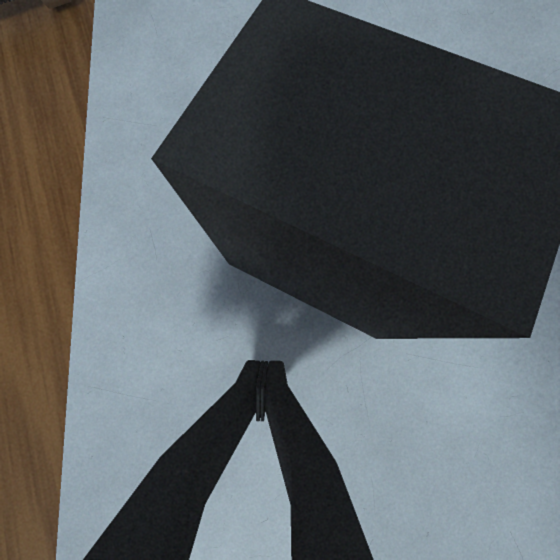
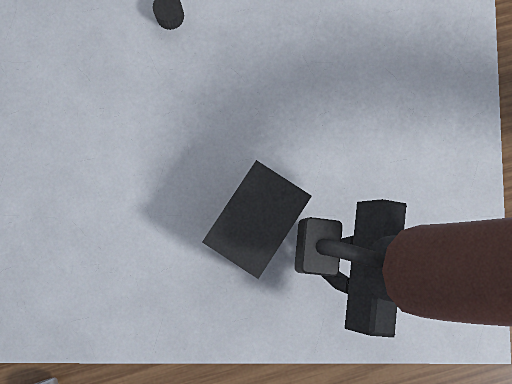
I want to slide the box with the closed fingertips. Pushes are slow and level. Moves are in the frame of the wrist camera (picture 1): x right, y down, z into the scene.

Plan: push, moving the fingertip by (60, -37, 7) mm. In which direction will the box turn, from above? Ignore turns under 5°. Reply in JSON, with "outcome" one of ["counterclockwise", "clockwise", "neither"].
{"outcome": "counterclockwise"}

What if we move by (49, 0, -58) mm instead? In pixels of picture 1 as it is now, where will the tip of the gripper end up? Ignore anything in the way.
(414, 442)

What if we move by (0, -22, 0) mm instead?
(264, 332)
